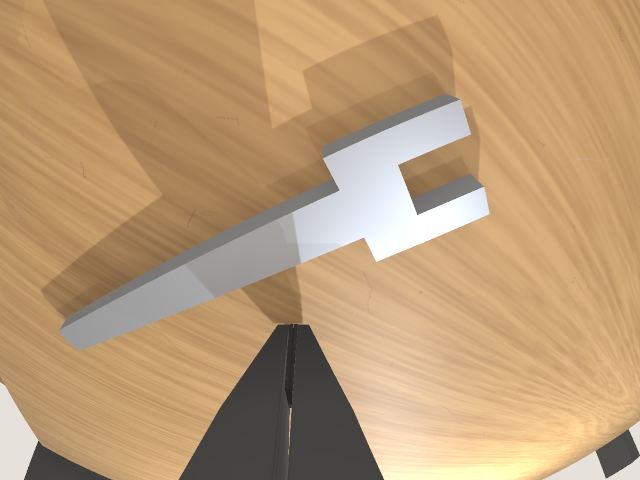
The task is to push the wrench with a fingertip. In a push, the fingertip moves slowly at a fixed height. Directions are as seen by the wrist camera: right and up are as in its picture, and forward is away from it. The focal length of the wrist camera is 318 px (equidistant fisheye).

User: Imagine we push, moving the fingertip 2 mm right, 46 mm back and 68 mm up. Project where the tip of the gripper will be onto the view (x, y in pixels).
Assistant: (289, 112)

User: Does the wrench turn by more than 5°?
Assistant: Yes.
